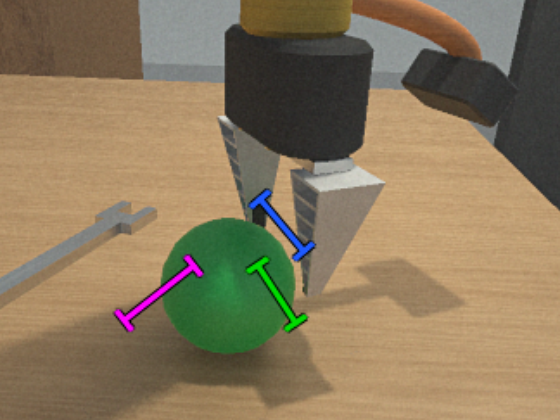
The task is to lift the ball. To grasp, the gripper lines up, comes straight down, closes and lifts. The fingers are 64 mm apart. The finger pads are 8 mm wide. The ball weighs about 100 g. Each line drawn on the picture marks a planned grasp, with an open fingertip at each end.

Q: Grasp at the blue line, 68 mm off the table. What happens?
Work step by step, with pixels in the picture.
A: Open fingertips: (260, 199) and (303, 251)
Way in: clear.
Between the pads: nothing. They close 7 mm short of it.
Answer: The fingers miss it, and close on air.
